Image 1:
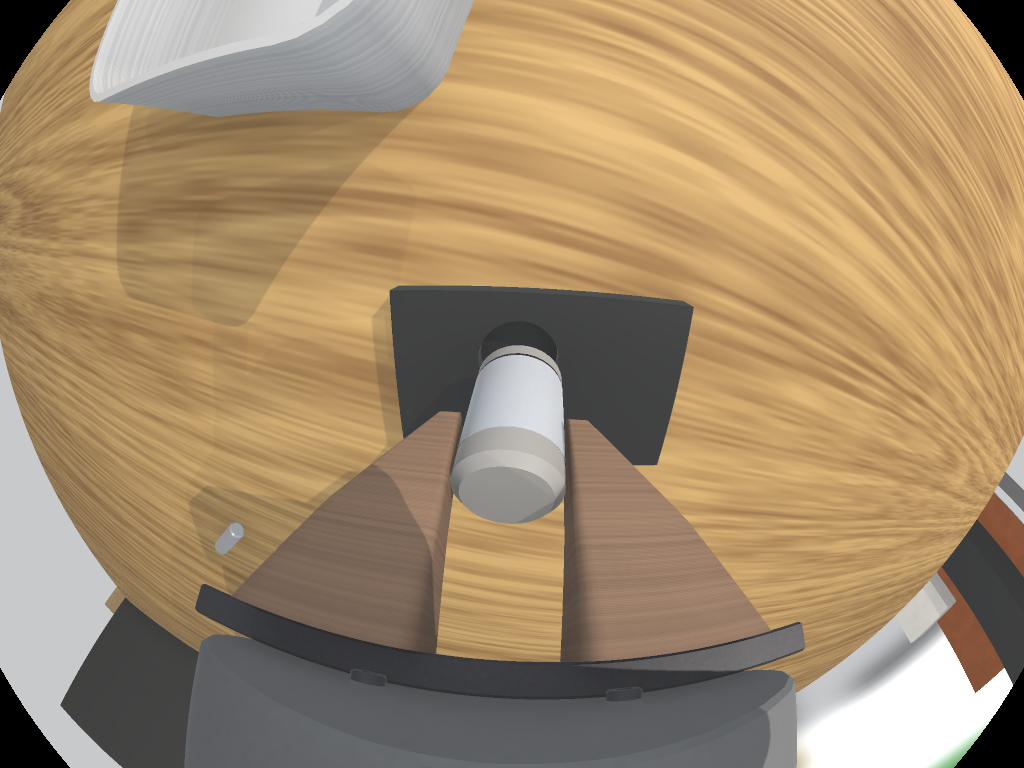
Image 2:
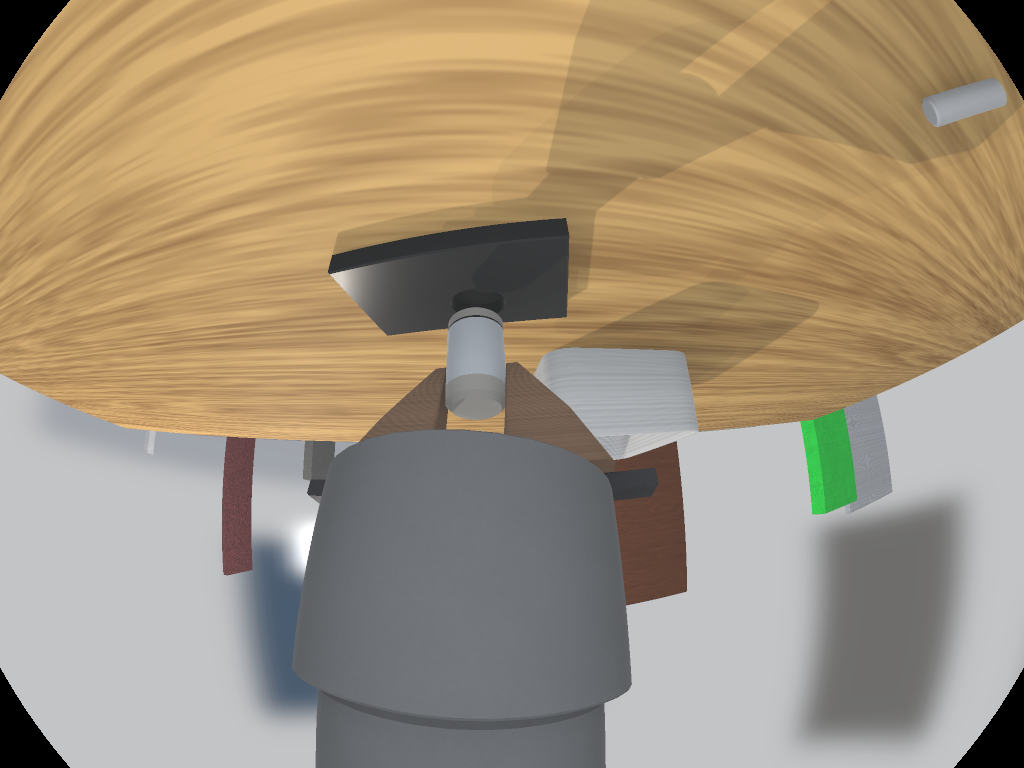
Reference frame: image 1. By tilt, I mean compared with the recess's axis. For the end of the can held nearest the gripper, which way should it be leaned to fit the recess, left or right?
right

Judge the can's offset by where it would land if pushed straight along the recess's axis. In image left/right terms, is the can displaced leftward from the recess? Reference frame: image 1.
No

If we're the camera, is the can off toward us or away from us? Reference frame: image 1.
away from us

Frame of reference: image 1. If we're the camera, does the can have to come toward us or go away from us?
toward us

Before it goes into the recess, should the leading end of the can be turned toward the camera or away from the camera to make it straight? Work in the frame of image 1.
away

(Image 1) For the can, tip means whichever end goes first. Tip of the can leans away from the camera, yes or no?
No
